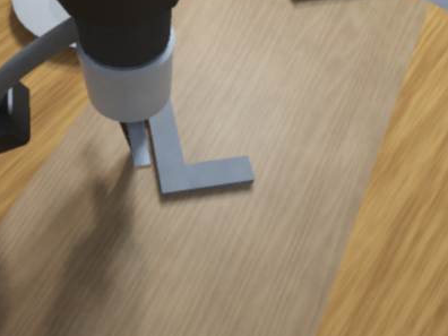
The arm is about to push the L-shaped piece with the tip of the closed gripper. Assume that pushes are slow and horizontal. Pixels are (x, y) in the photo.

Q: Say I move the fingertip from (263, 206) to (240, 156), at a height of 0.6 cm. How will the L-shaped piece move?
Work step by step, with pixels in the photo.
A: In the photo, it goes mostly up.
The center of mass is at (185, 155).
The push's line passes right of the center of mass.
Pushing up, right of the center of mass, turns it counterclockwise.
Answer: It slides, and turns counterclockwise by about 25° (seen from above).
